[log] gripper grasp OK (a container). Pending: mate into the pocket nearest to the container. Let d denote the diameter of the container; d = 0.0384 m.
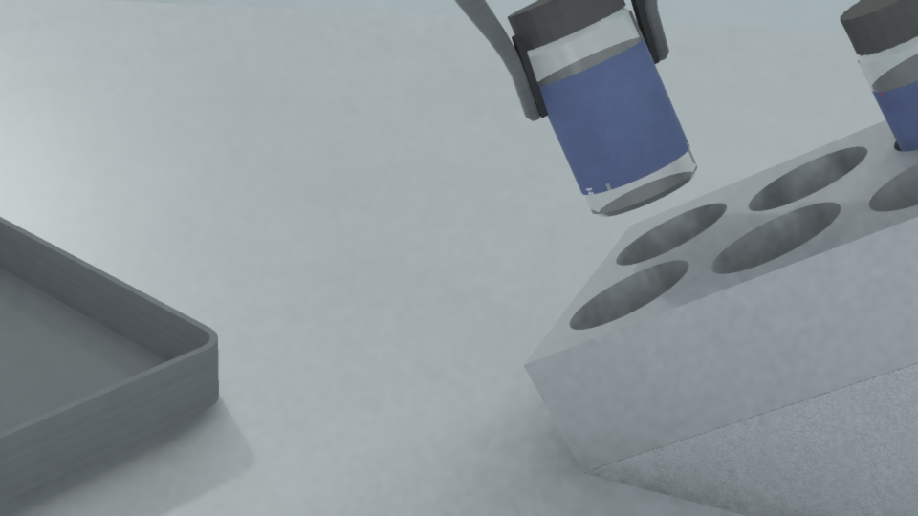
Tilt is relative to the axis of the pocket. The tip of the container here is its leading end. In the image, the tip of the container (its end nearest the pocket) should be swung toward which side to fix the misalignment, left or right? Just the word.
right
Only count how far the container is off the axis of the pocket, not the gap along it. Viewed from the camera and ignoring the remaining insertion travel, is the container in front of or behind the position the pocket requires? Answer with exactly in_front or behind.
in_front
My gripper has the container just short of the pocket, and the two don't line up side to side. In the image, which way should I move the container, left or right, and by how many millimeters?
Right, 1.1 mm
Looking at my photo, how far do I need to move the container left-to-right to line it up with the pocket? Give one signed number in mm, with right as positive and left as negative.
+1.1 mm
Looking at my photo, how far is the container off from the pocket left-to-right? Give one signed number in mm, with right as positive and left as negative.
-1.1 mm
